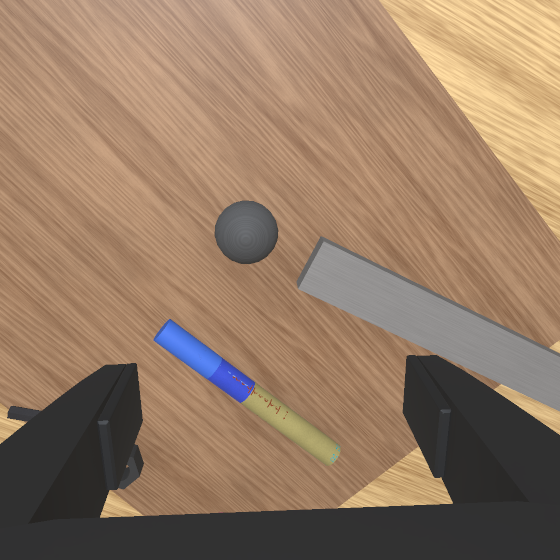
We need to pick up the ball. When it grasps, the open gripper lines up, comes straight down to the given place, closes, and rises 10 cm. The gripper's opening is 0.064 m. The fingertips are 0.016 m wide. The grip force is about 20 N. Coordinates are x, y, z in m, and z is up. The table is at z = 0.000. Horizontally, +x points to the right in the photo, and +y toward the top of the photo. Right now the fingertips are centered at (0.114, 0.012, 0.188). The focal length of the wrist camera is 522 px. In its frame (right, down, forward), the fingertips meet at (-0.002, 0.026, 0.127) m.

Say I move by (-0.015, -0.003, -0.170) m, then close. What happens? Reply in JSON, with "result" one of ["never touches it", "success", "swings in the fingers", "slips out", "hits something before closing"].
{"result": "success"}
